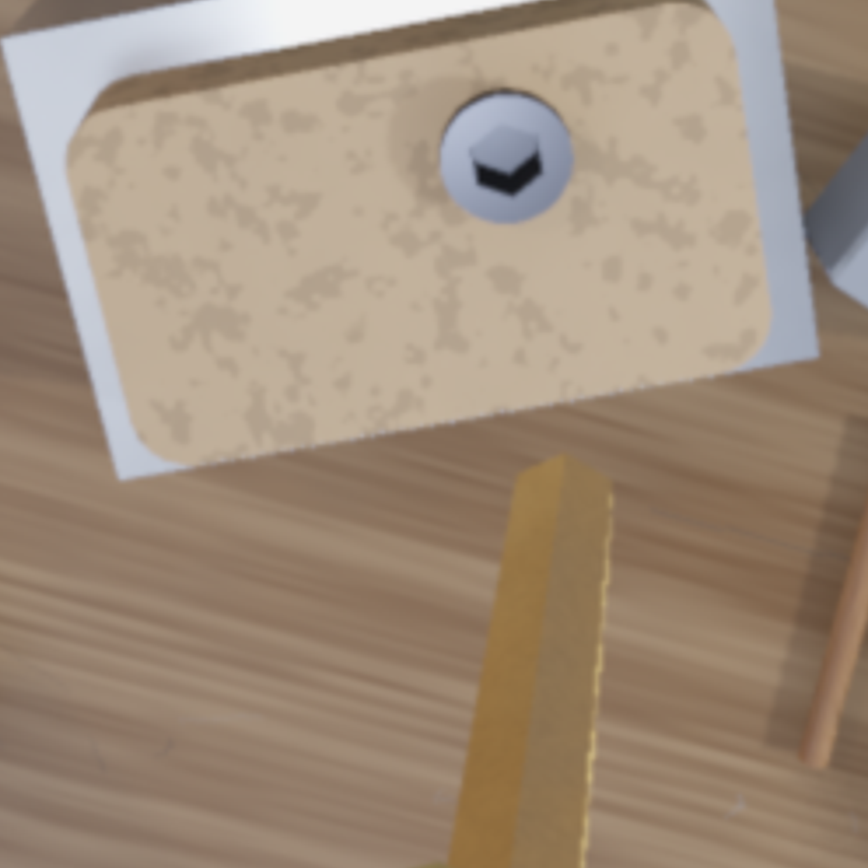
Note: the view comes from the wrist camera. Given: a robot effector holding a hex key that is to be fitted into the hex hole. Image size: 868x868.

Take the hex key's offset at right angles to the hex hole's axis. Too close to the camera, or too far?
Too far.
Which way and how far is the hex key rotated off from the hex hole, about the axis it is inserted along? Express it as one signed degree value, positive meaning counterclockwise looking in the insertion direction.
-11°
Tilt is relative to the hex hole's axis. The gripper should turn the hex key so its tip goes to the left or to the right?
So the tip goes to the left.
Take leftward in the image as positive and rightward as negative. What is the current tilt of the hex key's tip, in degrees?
-8°
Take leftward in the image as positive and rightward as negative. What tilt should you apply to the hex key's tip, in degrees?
8°
